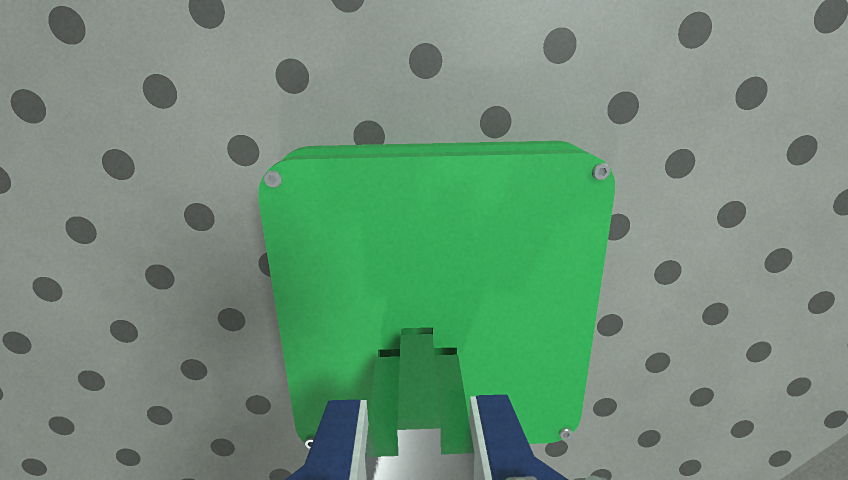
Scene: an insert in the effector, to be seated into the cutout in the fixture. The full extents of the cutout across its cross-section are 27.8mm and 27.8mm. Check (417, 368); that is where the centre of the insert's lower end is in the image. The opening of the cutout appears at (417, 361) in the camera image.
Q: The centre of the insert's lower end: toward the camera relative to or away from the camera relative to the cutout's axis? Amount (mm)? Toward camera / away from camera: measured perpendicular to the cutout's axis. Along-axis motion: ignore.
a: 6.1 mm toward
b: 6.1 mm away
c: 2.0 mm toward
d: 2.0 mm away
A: c
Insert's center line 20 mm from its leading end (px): (418, 411)
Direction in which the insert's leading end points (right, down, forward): [-0.03, -0.37, 0.93]
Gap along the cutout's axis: 6.7 mm
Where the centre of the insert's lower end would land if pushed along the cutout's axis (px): (417, 356)
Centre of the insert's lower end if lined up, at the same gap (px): (418, 373)
